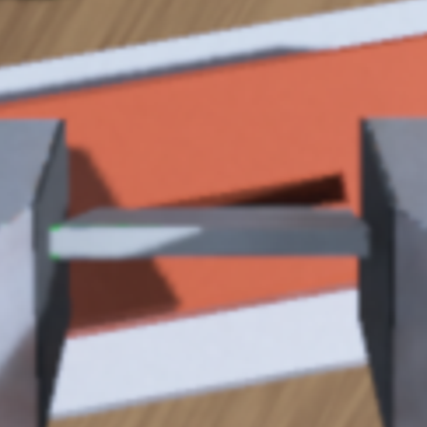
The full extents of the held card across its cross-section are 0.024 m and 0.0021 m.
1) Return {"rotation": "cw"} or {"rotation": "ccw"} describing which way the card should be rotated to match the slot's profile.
{"rotation": "ccw"}

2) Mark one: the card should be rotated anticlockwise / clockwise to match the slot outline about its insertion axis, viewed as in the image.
anticlockwise

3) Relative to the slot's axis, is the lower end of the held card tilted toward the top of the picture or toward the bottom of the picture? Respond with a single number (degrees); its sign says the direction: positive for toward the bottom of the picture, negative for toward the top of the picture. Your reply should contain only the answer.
-10

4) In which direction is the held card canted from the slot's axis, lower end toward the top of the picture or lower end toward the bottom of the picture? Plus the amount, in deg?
Up, 10 degrees

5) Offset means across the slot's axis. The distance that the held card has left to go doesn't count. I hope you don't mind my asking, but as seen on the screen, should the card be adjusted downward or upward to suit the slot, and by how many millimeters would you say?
Upward, 1.7 mm

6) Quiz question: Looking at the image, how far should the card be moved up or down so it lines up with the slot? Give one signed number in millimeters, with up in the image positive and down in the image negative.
+1.7 mm

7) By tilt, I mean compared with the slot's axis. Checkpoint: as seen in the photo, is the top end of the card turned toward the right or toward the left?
left

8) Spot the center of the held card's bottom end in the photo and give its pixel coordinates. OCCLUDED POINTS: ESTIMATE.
[223, 219]

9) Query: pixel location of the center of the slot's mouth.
[218, 208]

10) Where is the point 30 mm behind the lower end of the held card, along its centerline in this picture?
[209, 240]

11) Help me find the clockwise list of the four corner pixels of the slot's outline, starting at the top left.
[91, 215], [340, 172], [345, 201], [95, 244]

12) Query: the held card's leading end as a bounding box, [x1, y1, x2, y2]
[97, 208, 351, 231]

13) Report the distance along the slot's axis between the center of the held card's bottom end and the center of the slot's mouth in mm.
Hard to tell from nearly end-on: probably 2 to 19 mm. A side view would settle it.

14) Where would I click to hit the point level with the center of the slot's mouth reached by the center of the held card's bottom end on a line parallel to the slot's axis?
[221, 225]

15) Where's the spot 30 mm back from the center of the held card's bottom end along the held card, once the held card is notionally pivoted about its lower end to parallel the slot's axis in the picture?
[234, 174]
